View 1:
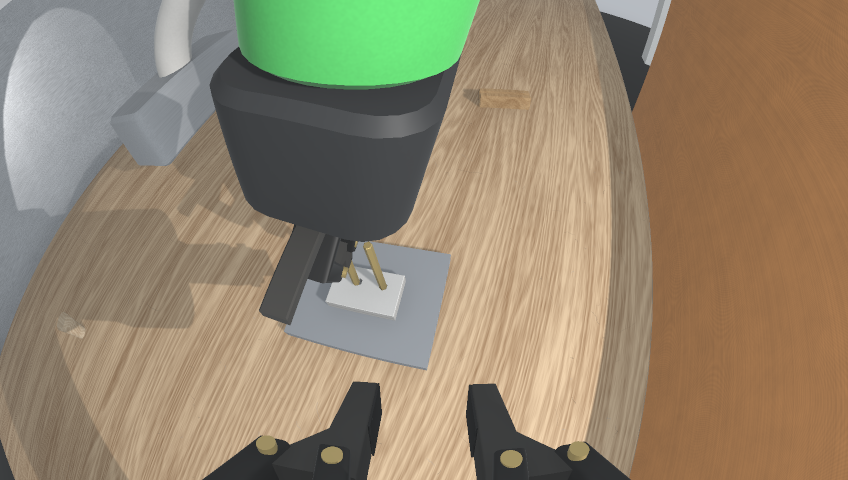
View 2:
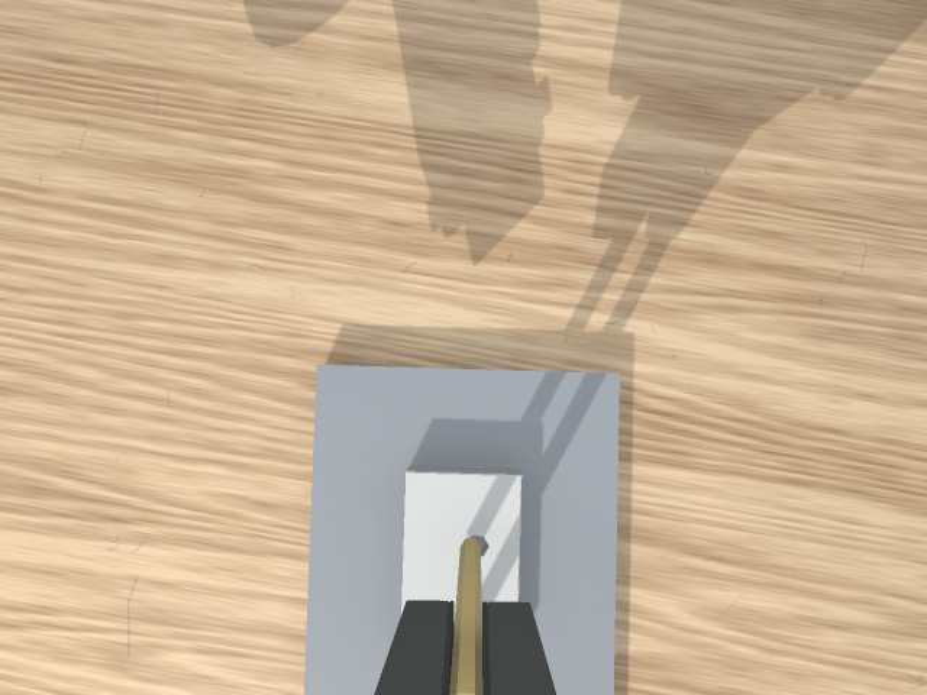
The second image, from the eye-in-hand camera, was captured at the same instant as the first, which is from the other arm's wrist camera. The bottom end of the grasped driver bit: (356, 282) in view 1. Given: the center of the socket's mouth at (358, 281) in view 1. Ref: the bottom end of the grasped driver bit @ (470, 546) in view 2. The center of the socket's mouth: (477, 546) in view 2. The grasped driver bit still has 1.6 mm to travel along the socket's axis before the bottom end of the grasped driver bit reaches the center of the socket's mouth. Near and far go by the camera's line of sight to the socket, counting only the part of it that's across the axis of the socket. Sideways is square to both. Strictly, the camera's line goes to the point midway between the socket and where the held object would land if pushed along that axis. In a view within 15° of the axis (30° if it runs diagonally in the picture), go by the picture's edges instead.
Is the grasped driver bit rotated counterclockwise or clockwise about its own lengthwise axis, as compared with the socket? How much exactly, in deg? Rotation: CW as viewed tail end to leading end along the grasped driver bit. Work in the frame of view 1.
counterclockwise, 1°
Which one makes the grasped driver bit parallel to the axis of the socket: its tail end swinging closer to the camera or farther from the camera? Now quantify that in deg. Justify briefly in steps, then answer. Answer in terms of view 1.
If it were straight, the grasped driver bit would be seen about 29° from end-on
It's seen about 27° from end-on
Its tail end leans 29 - 27 = 2° closer to the camera, so its leading end points farther from the camera
So: farther, 2°
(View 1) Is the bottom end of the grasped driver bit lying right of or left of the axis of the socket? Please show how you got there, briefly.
Leading end at (356, 282), socket at (358, 281)
Gap along the axis ≈ 1.6 mm
Pushed straight in, it lands at (356, 283)
Its miss has a component of 2.2 px left
Scale that way ≈ 1.58 px/mm
Offset = 2.2 / 1.58 = 1.4 mm
So: left
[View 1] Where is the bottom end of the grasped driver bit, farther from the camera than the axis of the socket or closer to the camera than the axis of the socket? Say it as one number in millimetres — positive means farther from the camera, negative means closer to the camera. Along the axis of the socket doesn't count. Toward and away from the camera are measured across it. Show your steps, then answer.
View 1: leading end at (356, 282), socket at (358, 281)
View 2: leading end at (470, 546), socket at (477, 546)
Let g be the gap along the axis, d the offset away from view 1's camera, and s the offset to the right in view 1
s ≈ -1.4 mm
In view 1 it looks 0.0 mm out along the axis: 0.49 g + 0.87 d + 0.01 s = 0.0
In view 2 it looks 0.1 mm out along the axis: 0.31 g - 0.62 d + 0.71 s = 0.1
Solving: g = 1.7 mm, d = -0.9 mm
So: -0.9
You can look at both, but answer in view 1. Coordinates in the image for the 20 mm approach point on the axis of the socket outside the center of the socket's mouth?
(350, 266)
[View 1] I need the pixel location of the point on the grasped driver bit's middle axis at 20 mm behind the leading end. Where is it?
(350, 267)
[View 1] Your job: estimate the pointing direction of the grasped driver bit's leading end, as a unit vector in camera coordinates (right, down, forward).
[-0.01, 0.53, 0.85]
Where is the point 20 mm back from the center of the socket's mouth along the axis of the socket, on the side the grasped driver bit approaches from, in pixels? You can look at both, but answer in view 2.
(477, 580)
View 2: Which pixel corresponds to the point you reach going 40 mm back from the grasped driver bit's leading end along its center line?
(467, 648)
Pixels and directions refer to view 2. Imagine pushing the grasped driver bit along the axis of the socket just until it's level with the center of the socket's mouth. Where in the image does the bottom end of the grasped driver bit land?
(470, 544)
